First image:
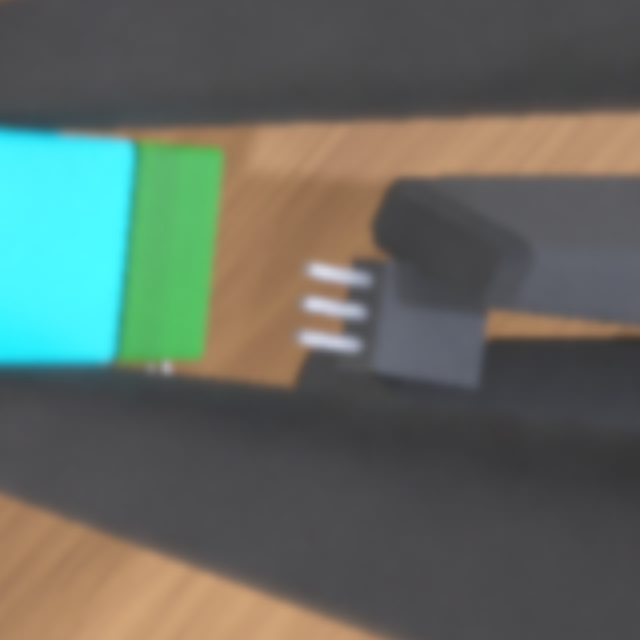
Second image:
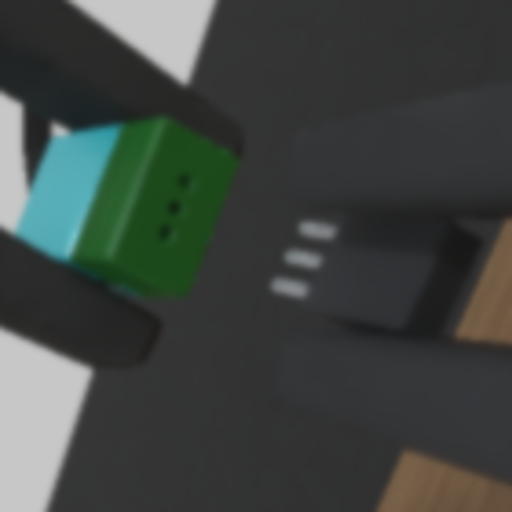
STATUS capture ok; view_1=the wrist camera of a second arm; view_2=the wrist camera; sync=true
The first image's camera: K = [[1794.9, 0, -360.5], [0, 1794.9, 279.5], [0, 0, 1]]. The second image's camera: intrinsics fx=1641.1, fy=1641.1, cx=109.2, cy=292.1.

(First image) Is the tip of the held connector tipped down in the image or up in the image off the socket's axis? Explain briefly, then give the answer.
Tip at [301, 301]
20 mm back along its center line: [461, 331]
If it were straight, that would be at [465, 304]
The difference has a component of 27.9 px down in the image
At about 12.35 px/mm, that's 27.9 / 12.35 = 2.3 mm
Its tail end leans asin(2.3 / 20) = 7° that way, so its tip points up in the image
=> up
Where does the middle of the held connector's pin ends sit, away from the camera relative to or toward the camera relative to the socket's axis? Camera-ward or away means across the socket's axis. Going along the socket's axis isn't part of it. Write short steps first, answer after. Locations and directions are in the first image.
The first image: tip at [301, 301], socket at [164, 248]
The second image: tip at [290, 256], socket at [176, 208]
Let g be the gap along the axis, d the offset away from the first image's camera, and s the offset downward in the first image
s ≈ 3.6 mm
In the first image it looks 10.1 mm out along the axis: 0.67 g - 0.74 d + 0.02 s = 10.1
In the second image it looks 9.0 mm out along the axis: 0.49 g + 0.73 d - 0.48 s = 9.0
Solving: g = 17.9 mm, d = 2.7 mm
=> away
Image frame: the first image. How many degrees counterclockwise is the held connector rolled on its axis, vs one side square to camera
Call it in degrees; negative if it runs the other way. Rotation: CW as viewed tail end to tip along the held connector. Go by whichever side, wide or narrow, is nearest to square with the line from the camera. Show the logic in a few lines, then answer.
Across its tip, its midline runs from [295, 341] to [307, 262]
Square to the camera, that would run from [293, 341] to [309, 262]
So it's rolled about 4° clockwise
=> -4
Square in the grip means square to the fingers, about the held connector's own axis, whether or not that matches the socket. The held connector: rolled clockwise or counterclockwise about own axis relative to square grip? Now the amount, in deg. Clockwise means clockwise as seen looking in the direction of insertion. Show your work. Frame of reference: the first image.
Across its tip, its midline runs from [295, 341] to [307, 262]
Square in the fingers, that would run from [283, 336] to [320, 266]
So it's rolled about 23° clockwise
=> 23 degrees clockwise
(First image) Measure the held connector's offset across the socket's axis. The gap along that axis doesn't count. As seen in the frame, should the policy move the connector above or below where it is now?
Above
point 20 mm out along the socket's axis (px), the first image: [352, 254]
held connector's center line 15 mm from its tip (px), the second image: [395, 276]
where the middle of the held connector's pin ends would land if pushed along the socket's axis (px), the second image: [182, 257]
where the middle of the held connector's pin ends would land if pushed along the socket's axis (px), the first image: [132, 299]
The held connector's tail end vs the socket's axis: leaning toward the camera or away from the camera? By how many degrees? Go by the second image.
3 degrees toward
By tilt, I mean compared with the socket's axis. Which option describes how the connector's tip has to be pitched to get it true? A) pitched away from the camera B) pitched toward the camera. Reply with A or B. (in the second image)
B
